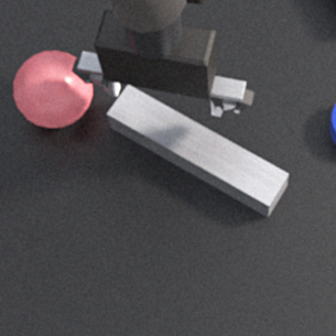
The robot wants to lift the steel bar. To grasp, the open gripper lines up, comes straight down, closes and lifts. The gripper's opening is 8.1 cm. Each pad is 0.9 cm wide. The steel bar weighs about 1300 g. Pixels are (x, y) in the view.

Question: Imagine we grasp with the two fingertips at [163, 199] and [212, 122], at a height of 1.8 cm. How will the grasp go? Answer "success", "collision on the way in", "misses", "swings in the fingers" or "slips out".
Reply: success
